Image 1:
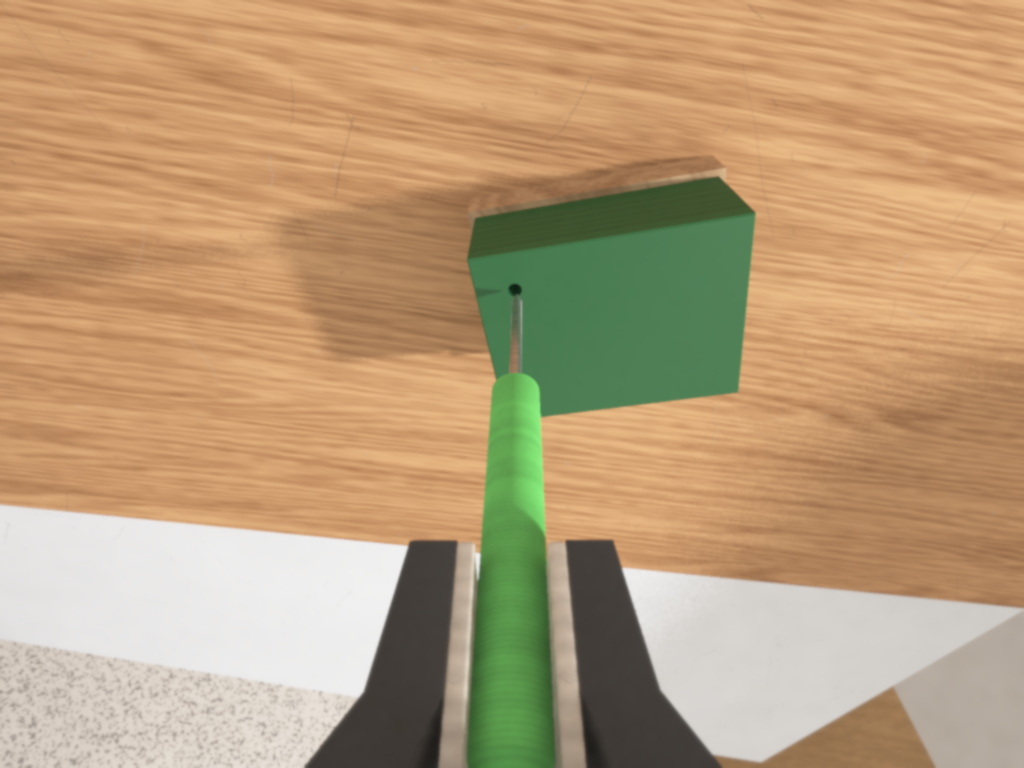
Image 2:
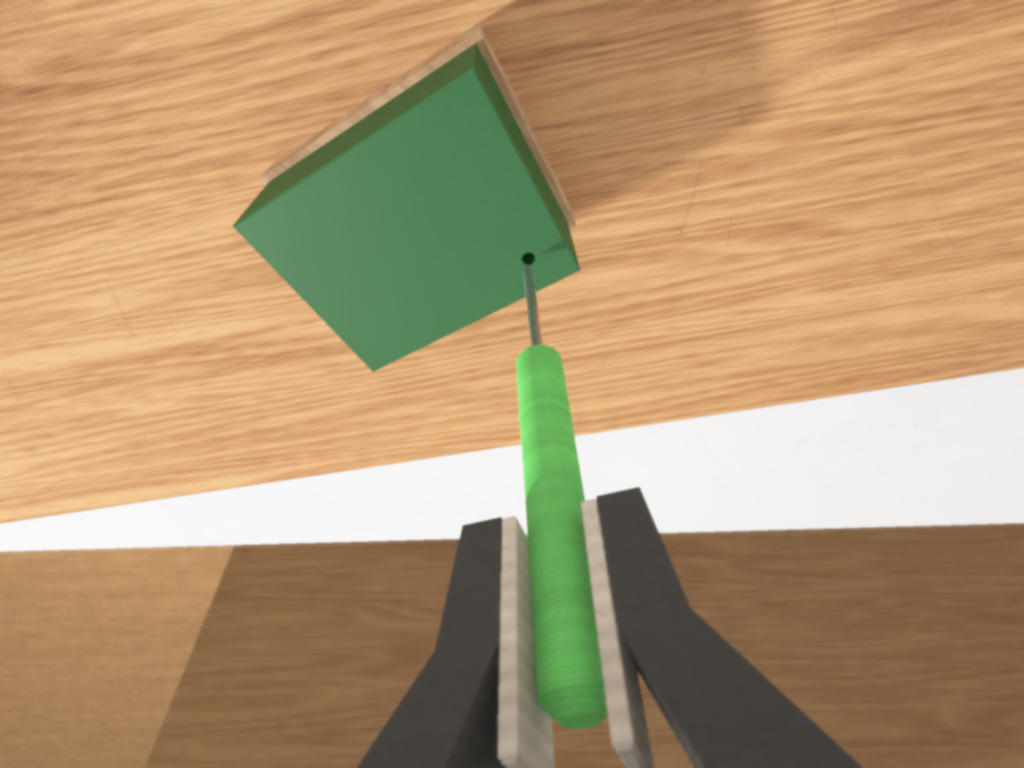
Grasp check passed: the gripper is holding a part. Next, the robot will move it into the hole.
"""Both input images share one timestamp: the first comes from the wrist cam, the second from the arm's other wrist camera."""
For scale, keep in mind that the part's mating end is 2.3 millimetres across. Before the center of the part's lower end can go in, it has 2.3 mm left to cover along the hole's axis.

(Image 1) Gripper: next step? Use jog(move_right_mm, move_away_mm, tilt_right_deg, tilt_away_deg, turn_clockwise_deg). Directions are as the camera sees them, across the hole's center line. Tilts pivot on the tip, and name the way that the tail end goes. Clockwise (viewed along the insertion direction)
jog(-0.5, 0.1, 0, 0, 0)
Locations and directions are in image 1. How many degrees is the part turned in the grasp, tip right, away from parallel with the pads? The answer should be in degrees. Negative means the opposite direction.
1
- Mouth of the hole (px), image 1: [514, 290]
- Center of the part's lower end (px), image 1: [516, 294]
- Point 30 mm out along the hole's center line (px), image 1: [513, 363]
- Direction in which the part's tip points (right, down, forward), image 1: [0.01, -0.60, 0.80]
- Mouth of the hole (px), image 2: [528, 258]
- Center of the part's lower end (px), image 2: [527, 264]
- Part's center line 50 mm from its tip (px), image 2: [544, 414]
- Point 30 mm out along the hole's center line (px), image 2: [537, 333]
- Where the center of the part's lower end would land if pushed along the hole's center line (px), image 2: [526, 259]
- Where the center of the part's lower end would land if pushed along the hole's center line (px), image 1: [516, 289]
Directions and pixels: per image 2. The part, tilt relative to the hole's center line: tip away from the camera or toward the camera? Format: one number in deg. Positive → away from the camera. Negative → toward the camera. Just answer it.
0
